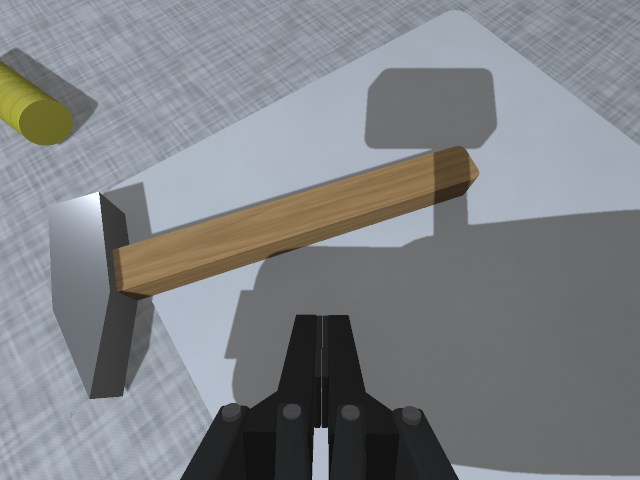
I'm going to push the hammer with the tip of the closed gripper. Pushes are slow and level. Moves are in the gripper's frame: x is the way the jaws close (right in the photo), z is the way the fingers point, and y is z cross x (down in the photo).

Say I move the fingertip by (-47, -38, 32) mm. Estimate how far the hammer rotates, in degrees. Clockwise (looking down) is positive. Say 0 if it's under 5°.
-28

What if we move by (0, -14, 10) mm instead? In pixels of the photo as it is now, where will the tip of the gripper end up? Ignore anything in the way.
(322, 295)
